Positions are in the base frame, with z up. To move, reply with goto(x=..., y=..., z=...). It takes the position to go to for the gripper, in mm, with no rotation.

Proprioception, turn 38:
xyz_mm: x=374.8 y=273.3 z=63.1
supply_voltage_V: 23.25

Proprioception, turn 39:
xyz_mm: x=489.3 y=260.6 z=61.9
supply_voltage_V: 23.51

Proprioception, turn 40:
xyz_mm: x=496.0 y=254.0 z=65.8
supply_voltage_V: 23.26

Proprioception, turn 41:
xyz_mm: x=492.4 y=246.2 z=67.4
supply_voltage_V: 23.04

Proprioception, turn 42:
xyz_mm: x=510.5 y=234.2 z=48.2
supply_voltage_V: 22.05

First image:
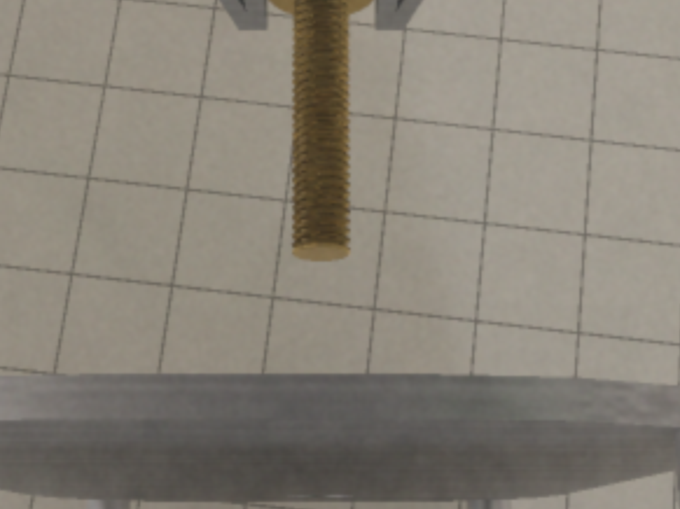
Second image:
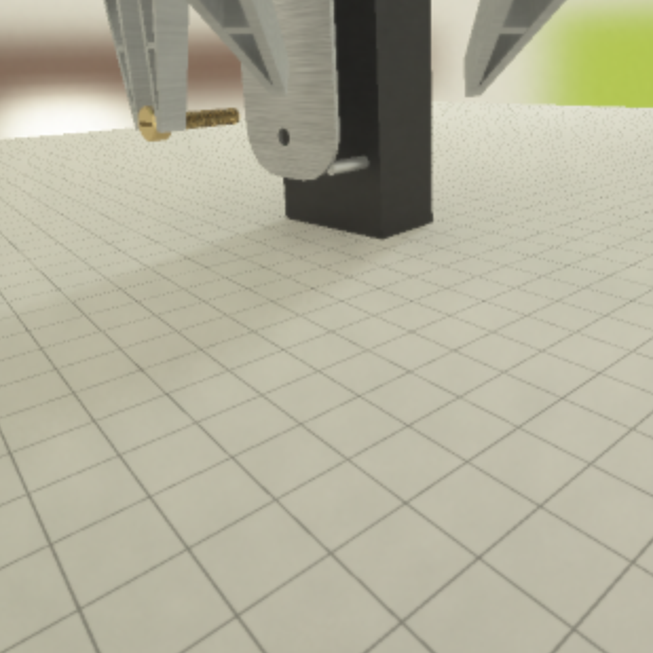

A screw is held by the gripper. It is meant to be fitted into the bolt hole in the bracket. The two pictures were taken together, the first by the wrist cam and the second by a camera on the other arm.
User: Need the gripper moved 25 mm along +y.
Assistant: goto(x=510.5, y=259.2, z=48.2)
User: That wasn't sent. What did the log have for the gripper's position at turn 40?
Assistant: x=496.0 y=254.0 z=65.8
